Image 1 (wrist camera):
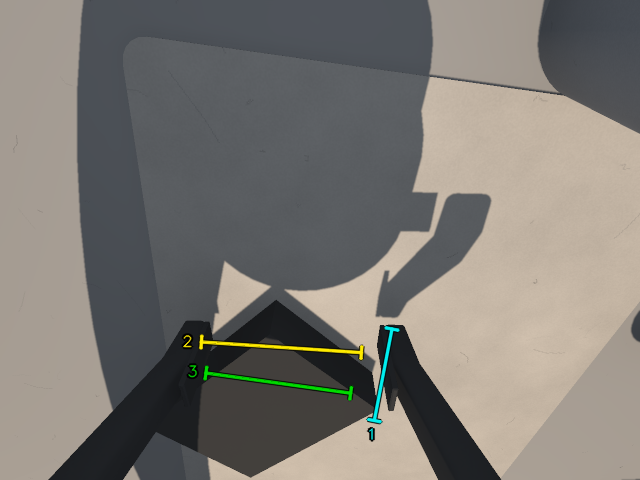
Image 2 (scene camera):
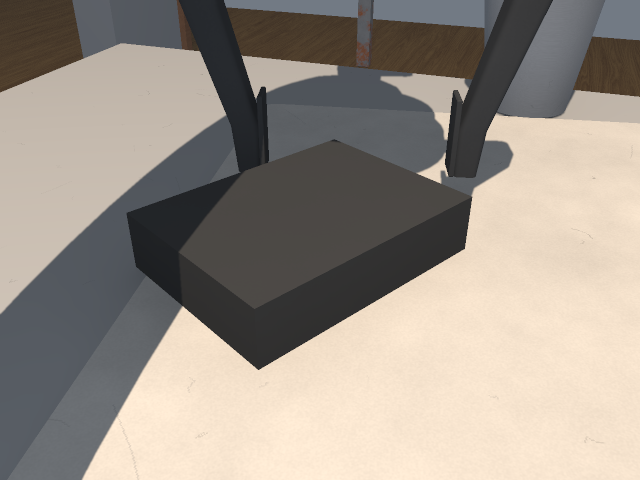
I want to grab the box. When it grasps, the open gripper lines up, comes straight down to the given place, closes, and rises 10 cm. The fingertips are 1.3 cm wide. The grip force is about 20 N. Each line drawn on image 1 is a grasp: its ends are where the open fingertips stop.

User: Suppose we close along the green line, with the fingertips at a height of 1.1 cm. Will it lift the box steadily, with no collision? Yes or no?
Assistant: No
